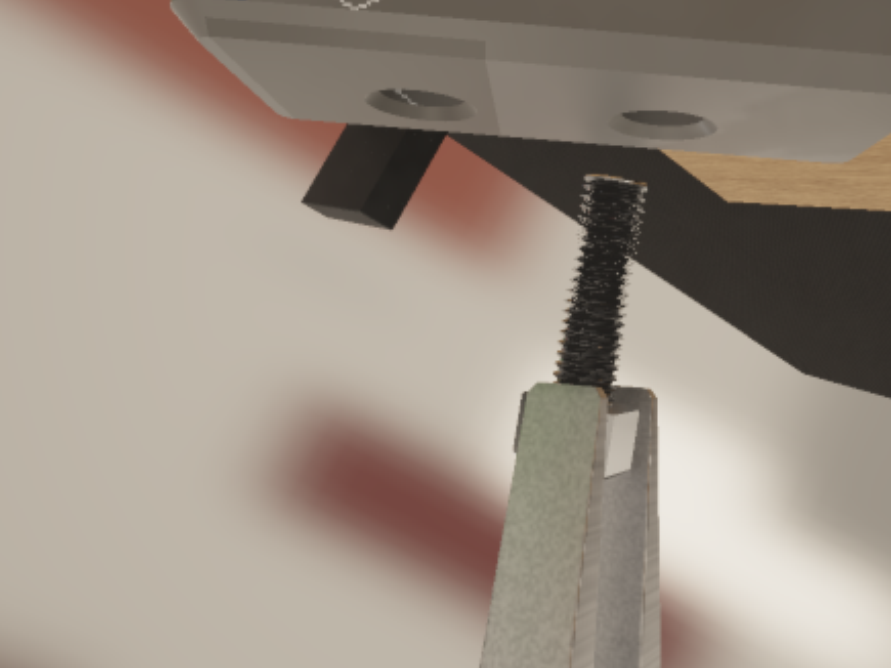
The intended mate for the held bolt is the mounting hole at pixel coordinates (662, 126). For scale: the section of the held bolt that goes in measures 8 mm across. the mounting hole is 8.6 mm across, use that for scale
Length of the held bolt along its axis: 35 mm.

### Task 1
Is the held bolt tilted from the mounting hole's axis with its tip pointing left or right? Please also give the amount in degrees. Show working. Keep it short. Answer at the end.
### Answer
Tip at (616, 179)
20 mm back along its center line: (590, 343)
If it were straight, that would be at (604, 345)
The difference has a component of 15.0 px left
At about 8.37 px/mm, that's 15.0 / 8.37 = 1.8 mm
Its tail end leans asin(1.8 / 20) = 5° that way, so its tip points right
Final answer: Right, 5°
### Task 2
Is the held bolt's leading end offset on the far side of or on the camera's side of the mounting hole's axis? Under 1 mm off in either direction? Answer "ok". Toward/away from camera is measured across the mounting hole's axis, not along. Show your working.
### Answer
Tip at (616, 179), mounting hole at (662, 126)
Gap along the axis ≈ 1.7 mm
Pushed straight in, it lands at (617, 165)
Its miss has a component of 42.0 px away from the camera
Scale that way ≈ 2.15 px/mm
Offset = 42.0 / 2.15 = 19.5 mm
Final answer: Far side
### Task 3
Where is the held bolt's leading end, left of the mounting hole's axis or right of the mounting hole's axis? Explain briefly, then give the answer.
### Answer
Tip at (616, 179), mounting hole at (662, 126)
Gap along the axis ≈ 1.7 mm
Pushed straight in, it lands at (617, 165)
Its miss has a component of 41.4 px left
Scale that way ≈ 9.06 px/mm
Offset = 41.4 / 9.06 = 4.6 mm
Final answer: Left
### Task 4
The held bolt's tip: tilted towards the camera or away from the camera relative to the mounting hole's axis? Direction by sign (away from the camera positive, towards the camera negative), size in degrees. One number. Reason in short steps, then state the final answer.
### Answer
If it were straight, the held bolt would be seen about 78° from end-on
It's seen about 85° from end-on
Its tail end leans 85 - 78 = 7° away from the camera, so its tip points towards the camera
Final answer: -7
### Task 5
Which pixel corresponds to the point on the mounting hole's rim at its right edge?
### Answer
(705, 128)
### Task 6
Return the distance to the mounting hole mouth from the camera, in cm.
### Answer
9.2 cm
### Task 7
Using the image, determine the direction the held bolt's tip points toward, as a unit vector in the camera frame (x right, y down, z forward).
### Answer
[0.16, -0.99, 0.01]
